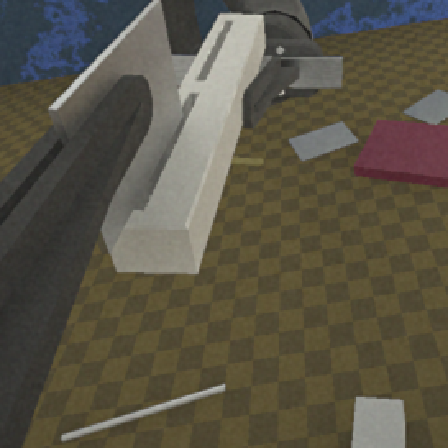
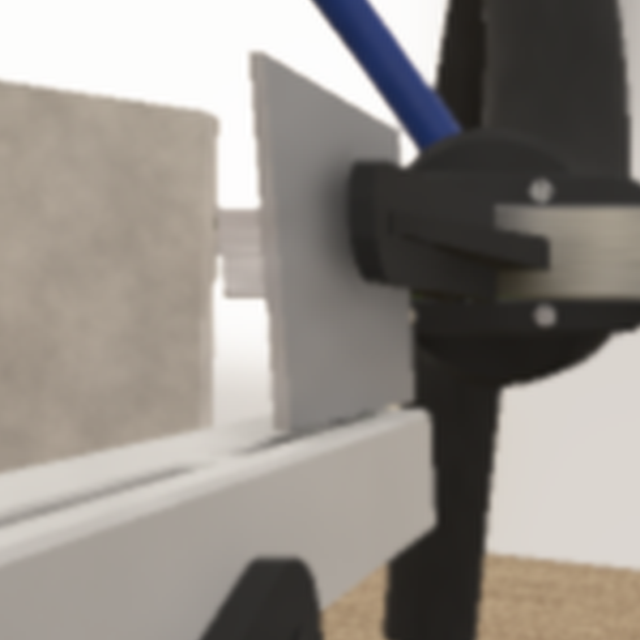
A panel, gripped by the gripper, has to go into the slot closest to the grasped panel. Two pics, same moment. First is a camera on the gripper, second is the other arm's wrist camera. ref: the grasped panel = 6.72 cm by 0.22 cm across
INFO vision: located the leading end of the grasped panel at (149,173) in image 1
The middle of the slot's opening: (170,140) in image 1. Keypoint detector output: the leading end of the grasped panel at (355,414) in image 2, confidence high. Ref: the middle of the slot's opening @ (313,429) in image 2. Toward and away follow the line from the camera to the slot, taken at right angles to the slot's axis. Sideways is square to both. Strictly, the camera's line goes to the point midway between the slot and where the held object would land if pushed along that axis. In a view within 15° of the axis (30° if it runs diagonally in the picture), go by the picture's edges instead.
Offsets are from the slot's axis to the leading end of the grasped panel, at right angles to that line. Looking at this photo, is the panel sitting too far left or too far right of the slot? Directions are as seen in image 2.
It's sitting too far right.
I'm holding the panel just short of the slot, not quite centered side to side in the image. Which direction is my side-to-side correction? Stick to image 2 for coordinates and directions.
Leftward.
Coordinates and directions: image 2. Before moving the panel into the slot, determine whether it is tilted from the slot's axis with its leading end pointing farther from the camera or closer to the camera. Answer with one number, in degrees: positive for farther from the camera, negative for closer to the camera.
0
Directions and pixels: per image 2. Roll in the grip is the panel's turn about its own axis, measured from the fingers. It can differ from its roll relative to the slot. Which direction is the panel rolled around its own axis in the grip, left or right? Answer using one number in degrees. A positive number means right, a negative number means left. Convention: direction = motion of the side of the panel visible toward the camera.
-1
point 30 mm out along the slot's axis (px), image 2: (298,213)
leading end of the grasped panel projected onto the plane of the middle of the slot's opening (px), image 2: (355,419)
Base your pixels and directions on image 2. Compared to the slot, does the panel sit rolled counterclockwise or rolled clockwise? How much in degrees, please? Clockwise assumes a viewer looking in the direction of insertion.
clockwise, 1 degree
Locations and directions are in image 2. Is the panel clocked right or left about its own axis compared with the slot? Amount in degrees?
left, 1 degree
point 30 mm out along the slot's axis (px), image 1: (154,68)
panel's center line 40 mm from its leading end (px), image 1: (122,66)
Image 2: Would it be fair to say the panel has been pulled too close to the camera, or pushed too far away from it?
pushed
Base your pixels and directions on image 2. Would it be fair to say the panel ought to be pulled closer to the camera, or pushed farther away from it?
pulled
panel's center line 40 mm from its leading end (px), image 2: (340,148)
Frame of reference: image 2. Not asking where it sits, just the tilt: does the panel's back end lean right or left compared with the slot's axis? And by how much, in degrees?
0 degrees
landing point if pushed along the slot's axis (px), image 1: (150,175)
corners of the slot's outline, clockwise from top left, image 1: (189,91), (199,91), (143,209), (129,208)
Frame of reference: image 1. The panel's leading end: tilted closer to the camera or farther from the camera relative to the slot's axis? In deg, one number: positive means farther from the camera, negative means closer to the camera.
0
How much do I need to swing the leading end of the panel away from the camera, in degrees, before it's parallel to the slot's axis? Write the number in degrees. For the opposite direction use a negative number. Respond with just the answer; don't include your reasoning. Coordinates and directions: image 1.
0
